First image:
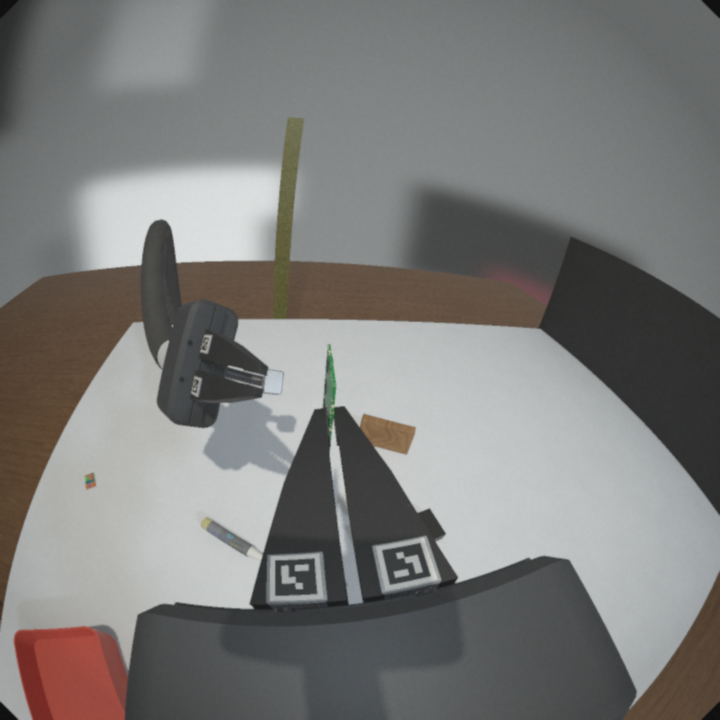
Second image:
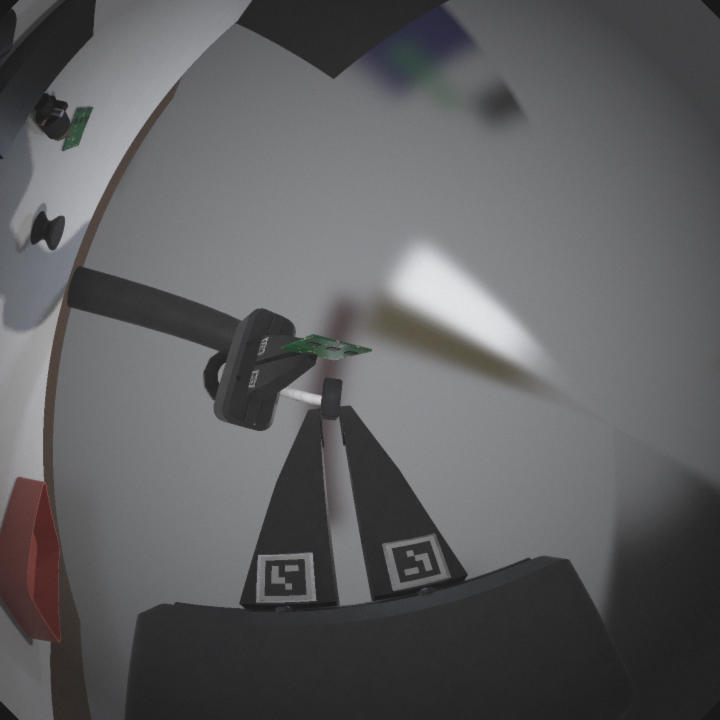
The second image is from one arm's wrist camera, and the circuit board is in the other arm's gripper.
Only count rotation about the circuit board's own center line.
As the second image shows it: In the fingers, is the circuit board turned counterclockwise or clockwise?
counterclockwise

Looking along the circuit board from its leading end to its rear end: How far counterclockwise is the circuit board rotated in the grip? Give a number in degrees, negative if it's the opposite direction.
9.0
